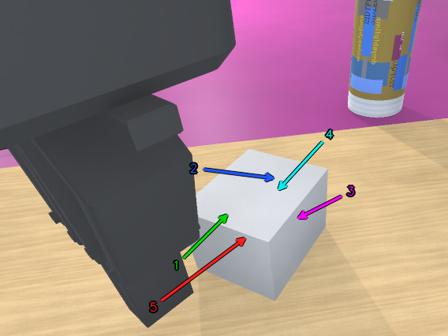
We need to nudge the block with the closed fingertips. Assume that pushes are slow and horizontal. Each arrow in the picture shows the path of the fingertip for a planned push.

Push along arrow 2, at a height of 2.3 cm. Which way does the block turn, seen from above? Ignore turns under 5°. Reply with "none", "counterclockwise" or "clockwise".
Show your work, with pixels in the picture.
The push goes from (204, 169) to (272, 178).
In the picture, it goes mostly right.
The center of mass is at (261, 219). Projected to the push's height, it's at (260, 214).
The push's line passes above the center of mass.
Pushing right, above the center of mass, turns it clockwise.
Answer: clockwise
